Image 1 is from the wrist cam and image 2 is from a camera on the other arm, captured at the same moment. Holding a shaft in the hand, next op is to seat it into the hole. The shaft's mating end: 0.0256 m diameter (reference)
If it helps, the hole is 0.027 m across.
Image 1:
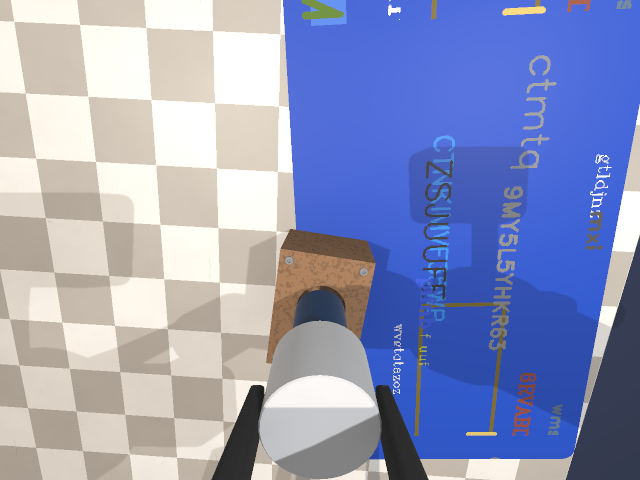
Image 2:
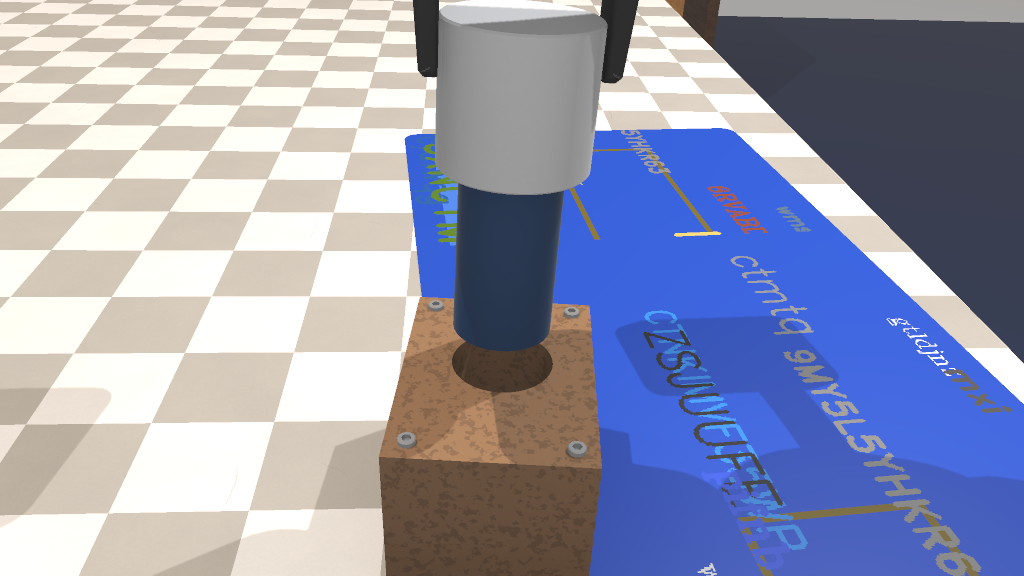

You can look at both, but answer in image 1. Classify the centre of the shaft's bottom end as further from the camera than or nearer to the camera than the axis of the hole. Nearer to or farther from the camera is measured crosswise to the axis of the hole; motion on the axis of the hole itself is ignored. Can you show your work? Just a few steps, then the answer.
Image 1: tip at (319, 312), hole at (321, 308)
Image 2: tip at (501, 324), hole at (502, 361)
Let g be the gap along the axis, d the offset away from image 1's camera, and s the offset to the right in image 1
s ≈ -0.4 mm
In image 1 it looks 2.2 mm out along the axis: 0.44 g + 0.9 d = 2.2
In image 2 it looks 9.7 mm out along the axis: 0.81 g - 0.59 d + 0.03 s = 9.7
Solving: g = 10.2 mm, d = -2.5 mm
Answer: Nearer
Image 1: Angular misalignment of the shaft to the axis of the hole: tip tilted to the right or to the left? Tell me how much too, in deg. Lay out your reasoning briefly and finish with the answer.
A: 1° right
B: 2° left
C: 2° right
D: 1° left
Tip at (319, 312)
50 mm back along its center line: (319, 371)
If it were straight, that would be at (315, 374)
The difference has a component of 4.2 px to the right
At about 2.64 px/mm, that's 4.2 / 2.64 = 1.6 mm
Its tail end leans asin(1.6 / 50) = 2° that way, so its tip points to the left
Answer: B
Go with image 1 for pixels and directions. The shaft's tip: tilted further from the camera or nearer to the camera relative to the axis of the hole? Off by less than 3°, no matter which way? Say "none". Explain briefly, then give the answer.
If it were straight, the shaft would be seen about 27° from end-on
It's seen about 26° from end-on
Its tail end leans 27 - 26 = 1° nearer to the camera, so its tip points further from the camera
Answer: none
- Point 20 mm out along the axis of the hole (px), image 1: (319, 326)
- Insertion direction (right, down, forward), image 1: [0.03, -0.26, 0.96]
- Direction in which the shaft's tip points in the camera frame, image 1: [0.00, -0.24, 0.97]
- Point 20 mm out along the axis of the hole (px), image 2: (504, 297)
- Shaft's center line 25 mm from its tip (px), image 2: (507, 239)
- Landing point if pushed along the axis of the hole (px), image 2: (500, 355)
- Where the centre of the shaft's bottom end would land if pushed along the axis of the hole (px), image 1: (320, 304)
